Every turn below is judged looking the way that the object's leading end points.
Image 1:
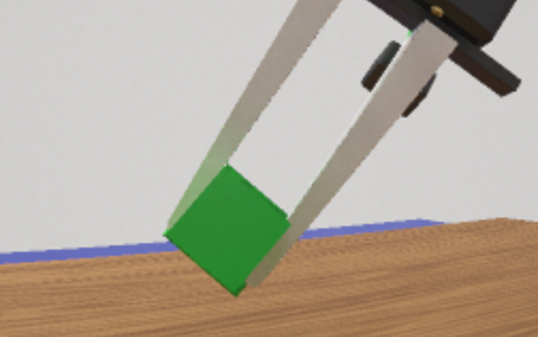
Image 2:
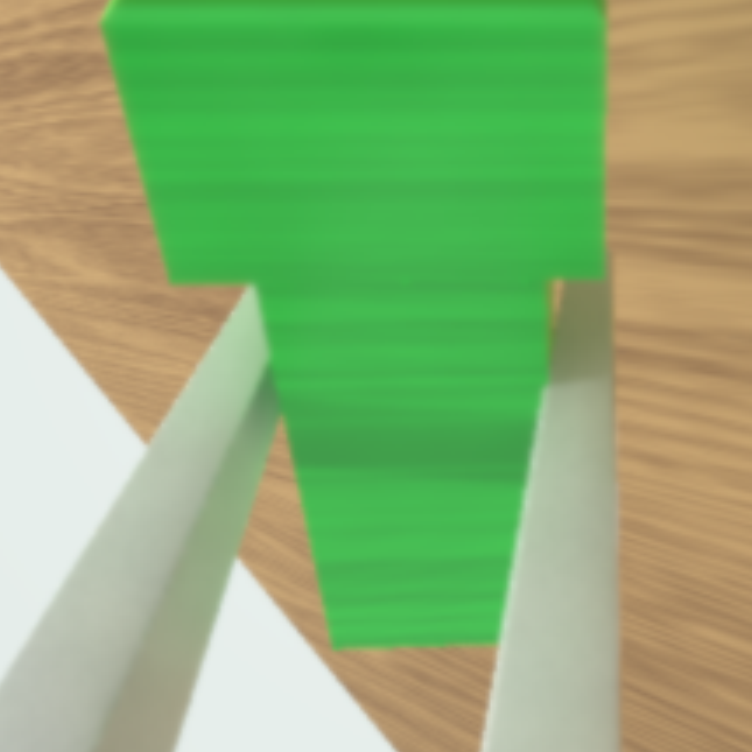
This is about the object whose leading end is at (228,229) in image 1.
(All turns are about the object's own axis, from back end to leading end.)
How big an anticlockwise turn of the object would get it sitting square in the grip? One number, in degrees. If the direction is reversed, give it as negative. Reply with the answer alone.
-6
